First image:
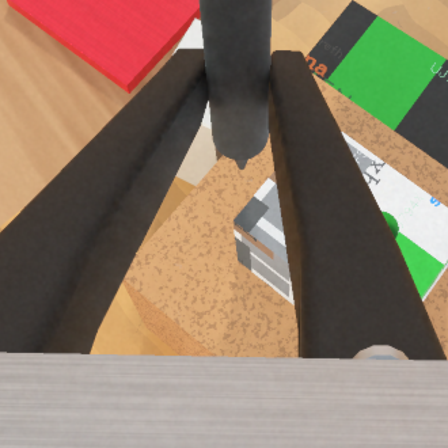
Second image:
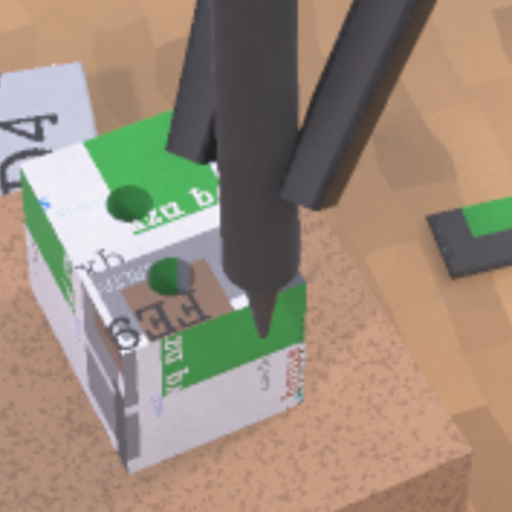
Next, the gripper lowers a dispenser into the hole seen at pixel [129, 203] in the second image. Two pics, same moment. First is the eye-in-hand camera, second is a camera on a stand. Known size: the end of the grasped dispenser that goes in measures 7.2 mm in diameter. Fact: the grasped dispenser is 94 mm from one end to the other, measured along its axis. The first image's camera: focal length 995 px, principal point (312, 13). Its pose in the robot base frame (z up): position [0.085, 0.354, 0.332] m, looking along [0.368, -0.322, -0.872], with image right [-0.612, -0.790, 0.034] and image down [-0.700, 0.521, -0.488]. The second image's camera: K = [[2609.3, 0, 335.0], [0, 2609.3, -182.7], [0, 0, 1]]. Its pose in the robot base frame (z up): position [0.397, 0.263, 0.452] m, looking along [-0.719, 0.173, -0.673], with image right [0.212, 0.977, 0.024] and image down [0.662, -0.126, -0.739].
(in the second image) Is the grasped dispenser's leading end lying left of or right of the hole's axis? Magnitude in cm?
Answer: right, 2.1 cm
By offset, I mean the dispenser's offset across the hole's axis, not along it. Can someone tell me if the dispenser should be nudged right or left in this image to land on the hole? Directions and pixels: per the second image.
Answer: It should be nudged left.
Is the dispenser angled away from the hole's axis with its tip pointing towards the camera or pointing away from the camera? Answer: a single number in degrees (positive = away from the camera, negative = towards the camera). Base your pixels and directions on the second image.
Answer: +1
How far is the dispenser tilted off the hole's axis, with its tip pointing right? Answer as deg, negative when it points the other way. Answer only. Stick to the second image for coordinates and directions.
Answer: +1
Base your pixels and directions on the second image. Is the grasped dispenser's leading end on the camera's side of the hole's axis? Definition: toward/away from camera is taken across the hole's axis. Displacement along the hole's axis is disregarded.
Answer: yes
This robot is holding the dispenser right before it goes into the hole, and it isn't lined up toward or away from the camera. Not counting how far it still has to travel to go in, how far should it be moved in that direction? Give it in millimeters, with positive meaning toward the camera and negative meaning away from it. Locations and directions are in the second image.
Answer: -27 mm
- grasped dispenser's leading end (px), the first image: (241, 167)
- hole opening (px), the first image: (381, 227)
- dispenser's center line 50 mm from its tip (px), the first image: (238, 66)
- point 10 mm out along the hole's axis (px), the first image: (385, 213)
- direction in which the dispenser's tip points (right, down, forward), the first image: [-0.05, 0.50, 0.86]
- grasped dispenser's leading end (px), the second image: (263, 335)
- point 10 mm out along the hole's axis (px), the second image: (127, 164)
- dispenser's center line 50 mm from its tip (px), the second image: (257, 128)
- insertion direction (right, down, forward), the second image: [-0.02, 0.74, 0.67]
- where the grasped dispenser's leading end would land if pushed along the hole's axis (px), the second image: (263, 335)
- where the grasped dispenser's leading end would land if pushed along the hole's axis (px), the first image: (241, 167)
